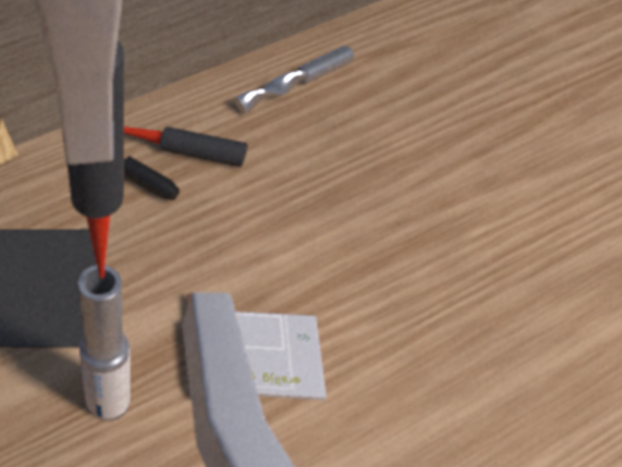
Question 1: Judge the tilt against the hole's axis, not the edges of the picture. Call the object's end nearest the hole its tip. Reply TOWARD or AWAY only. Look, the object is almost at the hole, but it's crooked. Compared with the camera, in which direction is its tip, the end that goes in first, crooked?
AWAY

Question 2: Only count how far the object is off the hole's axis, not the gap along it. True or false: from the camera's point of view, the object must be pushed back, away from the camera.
True

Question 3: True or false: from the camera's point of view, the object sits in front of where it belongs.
True
